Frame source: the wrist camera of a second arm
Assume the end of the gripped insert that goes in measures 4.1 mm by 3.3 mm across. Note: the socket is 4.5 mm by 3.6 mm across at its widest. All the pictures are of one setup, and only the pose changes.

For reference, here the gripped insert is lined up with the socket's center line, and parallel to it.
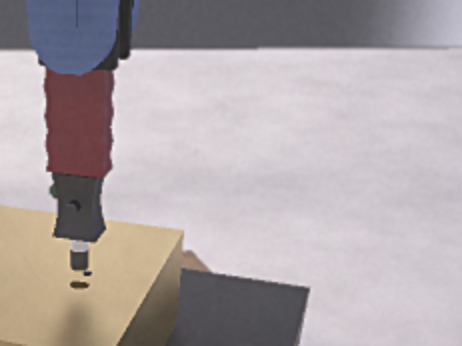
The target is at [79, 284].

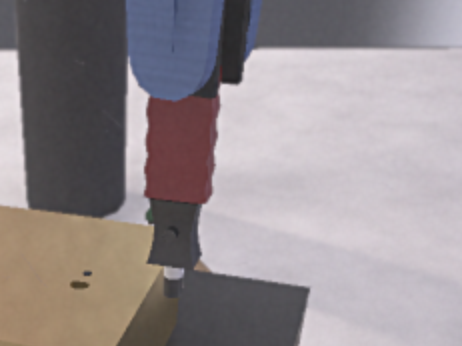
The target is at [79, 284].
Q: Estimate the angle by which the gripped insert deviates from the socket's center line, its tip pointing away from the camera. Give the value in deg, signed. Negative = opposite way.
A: 0
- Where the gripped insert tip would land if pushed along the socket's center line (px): [171, 300]

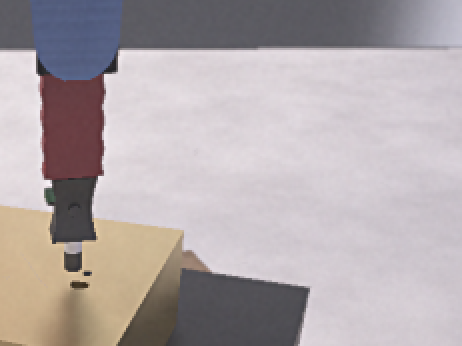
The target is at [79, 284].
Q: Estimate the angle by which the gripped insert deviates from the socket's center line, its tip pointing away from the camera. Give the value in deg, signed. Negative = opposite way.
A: 0
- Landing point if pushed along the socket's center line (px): [73, 278]

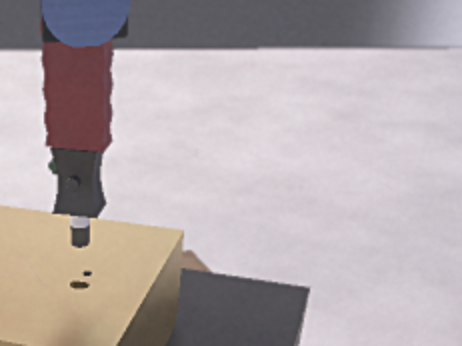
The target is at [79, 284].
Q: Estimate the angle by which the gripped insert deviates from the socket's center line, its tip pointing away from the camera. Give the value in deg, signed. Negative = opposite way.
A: 2
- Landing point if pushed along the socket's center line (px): [80, 281]

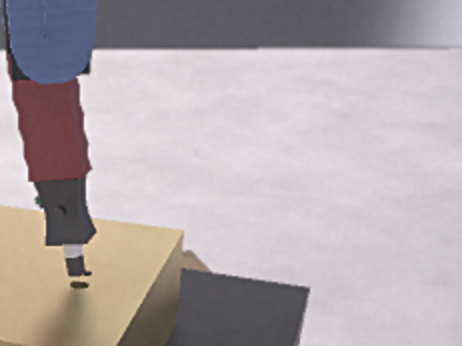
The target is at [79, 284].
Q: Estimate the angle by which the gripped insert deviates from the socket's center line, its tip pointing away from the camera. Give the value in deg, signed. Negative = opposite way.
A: -7
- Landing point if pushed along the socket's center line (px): [77, 282]

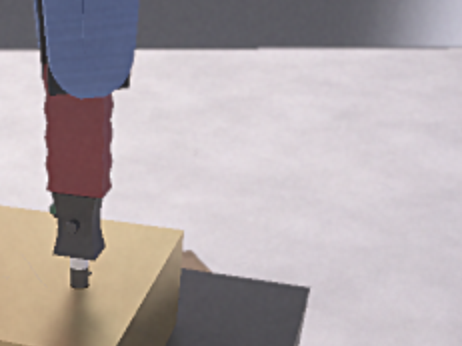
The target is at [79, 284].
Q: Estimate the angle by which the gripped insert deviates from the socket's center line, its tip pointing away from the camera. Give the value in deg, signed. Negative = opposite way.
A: 0
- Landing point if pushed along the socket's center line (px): [79, 284]

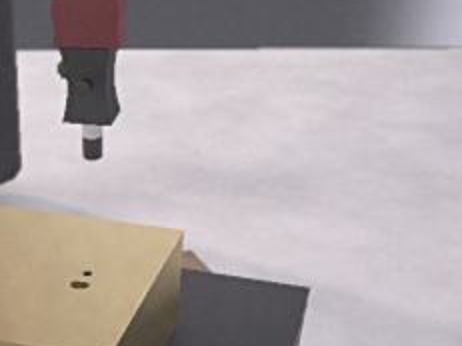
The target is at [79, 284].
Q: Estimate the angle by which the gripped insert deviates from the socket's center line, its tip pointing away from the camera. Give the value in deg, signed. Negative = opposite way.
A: 6
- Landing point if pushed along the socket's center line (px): [91, 286]
